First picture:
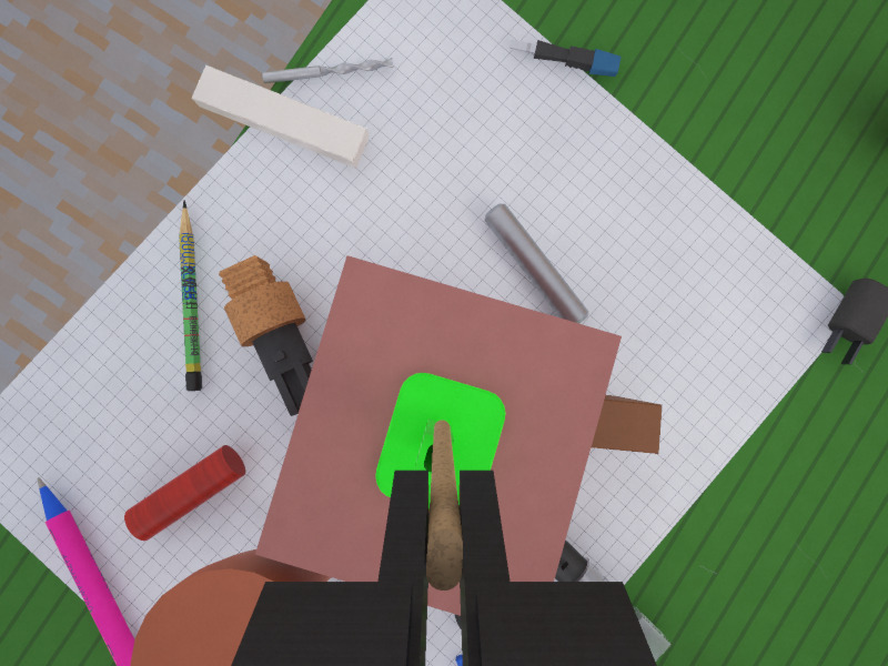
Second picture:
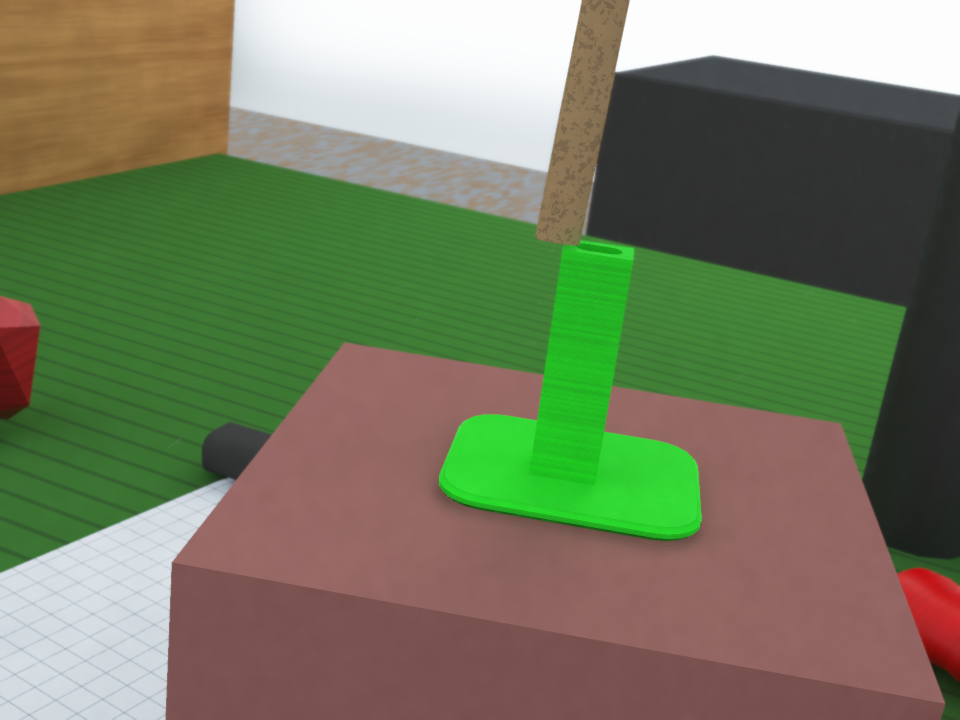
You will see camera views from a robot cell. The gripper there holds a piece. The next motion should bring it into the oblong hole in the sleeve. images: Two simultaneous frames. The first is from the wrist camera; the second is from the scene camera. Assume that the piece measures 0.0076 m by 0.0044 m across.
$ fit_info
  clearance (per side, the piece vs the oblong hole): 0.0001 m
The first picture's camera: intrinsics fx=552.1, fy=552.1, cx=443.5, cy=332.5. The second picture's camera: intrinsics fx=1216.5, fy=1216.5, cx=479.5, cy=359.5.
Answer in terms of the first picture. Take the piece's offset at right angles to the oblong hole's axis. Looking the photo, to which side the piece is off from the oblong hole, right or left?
Right
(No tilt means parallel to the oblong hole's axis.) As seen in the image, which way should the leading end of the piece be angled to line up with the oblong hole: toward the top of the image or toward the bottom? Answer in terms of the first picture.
bottom
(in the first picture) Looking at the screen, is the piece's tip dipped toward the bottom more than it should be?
No
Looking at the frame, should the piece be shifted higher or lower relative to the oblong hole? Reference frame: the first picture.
Lower
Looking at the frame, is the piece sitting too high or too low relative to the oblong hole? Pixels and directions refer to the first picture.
Too high
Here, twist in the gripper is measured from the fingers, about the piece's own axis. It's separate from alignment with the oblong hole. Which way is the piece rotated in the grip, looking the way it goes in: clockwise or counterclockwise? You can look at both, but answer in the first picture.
clockwise
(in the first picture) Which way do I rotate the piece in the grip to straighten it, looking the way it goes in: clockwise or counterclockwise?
counterclockwise
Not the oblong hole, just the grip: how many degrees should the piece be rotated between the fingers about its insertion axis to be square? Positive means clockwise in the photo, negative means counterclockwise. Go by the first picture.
-4°
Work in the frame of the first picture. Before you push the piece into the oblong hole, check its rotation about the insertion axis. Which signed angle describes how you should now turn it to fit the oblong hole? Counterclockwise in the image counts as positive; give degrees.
-13°
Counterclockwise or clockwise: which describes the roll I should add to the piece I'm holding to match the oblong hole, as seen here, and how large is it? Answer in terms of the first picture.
Clockwise, 13°.
